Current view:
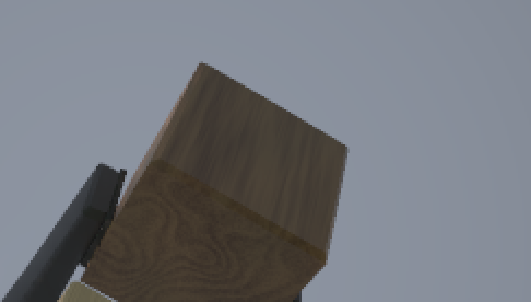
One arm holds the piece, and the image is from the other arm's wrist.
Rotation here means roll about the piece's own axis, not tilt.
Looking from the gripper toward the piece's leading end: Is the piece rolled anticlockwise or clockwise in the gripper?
anticlockwise
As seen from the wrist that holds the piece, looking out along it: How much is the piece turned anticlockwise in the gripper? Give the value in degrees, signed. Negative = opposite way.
7
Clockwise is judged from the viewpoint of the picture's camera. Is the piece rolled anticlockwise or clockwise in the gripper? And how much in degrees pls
7° clockwise
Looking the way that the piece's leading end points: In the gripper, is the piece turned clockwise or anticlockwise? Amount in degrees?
7° anticlockwise
